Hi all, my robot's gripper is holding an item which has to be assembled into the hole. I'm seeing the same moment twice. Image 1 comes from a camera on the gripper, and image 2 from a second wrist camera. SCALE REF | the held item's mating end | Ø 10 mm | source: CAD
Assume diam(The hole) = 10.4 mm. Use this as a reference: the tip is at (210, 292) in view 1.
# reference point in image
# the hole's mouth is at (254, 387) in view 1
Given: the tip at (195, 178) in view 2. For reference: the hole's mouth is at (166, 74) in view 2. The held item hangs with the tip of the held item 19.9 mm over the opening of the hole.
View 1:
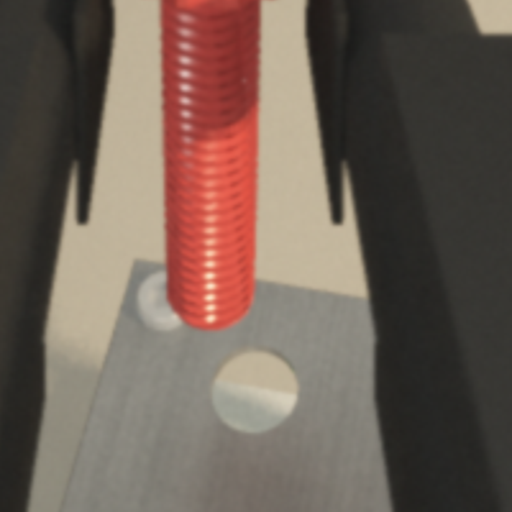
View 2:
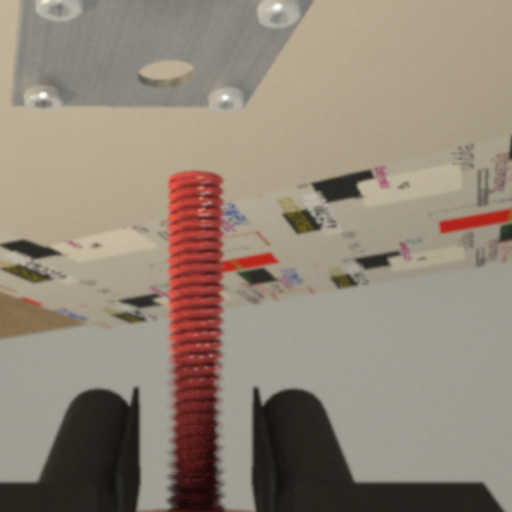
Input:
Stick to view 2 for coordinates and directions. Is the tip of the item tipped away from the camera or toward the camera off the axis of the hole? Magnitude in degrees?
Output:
4 deg toward
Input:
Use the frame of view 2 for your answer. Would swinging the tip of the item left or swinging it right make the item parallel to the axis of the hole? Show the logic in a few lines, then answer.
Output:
Tip at (195, 178)
50 mm back along its center line: (195, 475)
If it were straight, that would be at (229, 474)
The difference has a component of 33.9 px left
At about 6.26 px/mm, that's 33.9 / 6.26 = 5.4 mm
Its back end leans asin(5.4 / 50) = 6° that way, so its tip points right
Final answer: Left
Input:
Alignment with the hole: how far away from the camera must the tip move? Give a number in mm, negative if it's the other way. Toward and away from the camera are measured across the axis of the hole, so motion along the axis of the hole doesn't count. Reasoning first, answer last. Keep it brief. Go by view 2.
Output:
View 2: tip at (195, 178), hole at (166, 74)
View 1: tip at (210, 292), hole at (254, 387)
Let g be the gap along the axis, d the offset away from view 2's camera, and s the offset to the right in view 2
s ≈ 3.1 mm
In view 2 it looks 18.0 mm out along the axis: 0.89 g + 0.46 d = 18.0
In view 1 it looks 10.2 mm out along the axis: 0.46 g + 0.88 d + 0.11 s = 10.2
Solving: g = 19.8 mm, d = 0.9 mm
Final answer: -0.9
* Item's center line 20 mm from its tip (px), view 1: (210, 173)
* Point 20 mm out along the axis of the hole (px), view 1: (238, 296)
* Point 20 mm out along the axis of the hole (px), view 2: (177, 179)
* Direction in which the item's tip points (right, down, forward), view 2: [0.00, -0.98, 0.20]
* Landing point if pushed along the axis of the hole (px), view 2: (183, 74)
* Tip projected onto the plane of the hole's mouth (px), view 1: (228, 383)
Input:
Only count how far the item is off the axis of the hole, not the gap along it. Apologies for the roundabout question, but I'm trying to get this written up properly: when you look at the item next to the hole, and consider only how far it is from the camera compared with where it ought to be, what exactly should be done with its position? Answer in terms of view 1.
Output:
Move it closer to the camera
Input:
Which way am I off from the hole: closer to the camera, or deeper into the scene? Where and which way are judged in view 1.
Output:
Deeper into the scene.
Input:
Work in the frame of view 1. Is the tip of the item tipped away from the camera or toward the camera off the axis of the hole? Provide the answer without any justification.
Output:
Toward
